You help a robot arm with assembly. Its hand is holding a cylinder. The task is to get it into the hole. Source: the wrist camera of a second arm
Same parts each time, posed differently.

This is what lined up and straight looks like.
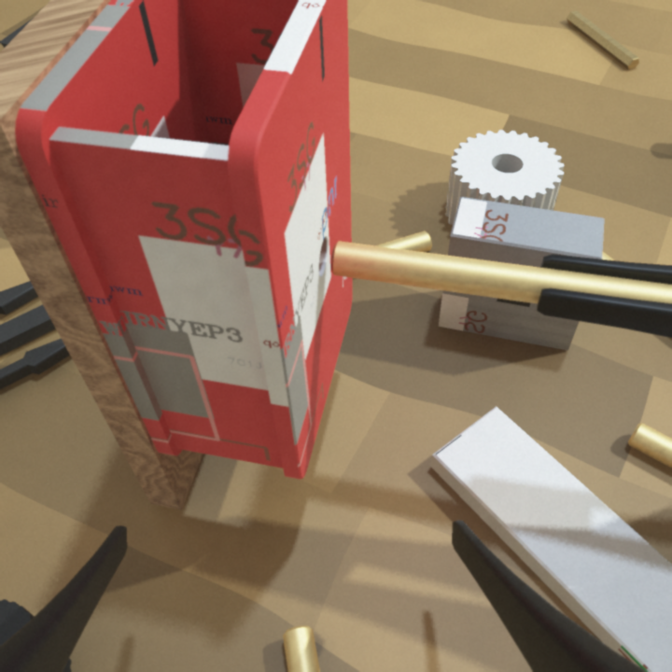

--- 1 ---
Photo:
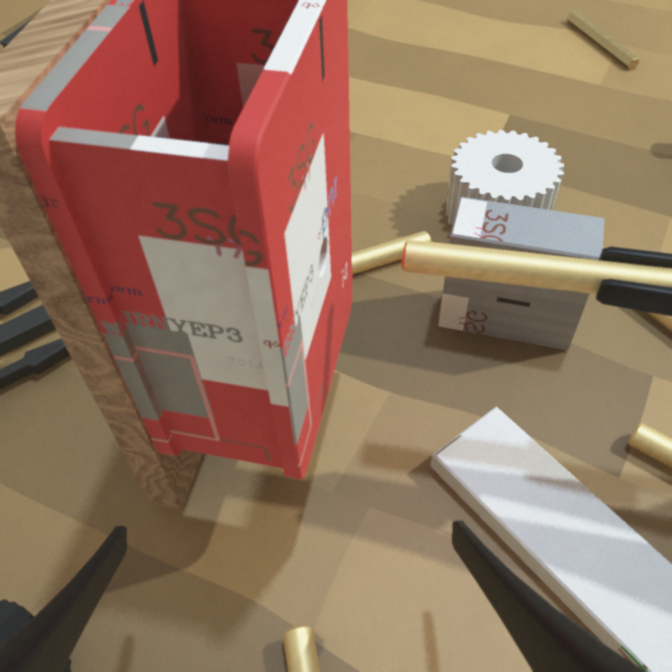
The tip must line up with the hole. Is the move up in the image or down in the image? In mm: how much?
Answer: Down, 2.5 mm
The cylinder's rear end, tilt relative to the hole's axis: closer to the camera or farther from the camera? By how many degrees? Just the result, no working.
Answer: Farther, 1°
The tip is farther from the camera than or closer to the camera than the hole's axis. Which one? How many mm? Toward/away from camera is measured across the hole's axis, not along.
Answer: Farther, 12.2 mm
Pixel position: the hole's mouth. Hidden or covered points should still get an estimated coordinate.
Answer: (323, 256)
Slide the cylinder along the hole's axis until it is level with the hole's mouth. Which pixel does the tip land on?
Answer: (335, 246)

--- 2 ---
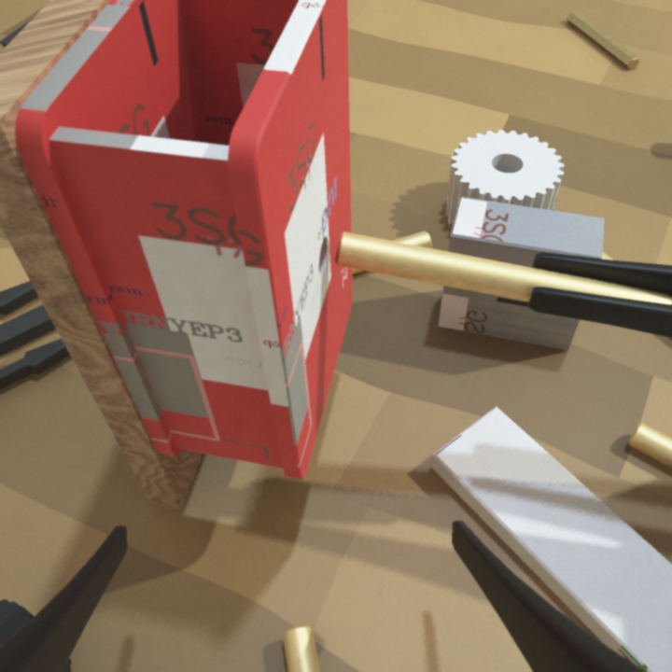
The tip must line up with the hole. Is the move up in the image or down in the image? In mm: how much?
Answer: Down, 2.1 mm
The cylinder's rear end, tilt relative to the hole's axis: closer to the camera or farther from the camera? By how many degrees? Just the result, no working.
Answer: Farther, 11°
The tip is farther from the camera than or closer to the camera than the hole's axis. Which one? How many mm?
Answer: Farther, 2.0 mm
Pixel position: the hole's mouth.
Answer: (323, 256)
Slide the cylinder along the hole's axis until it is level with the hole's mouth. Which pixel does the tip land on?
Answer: (326, 246)
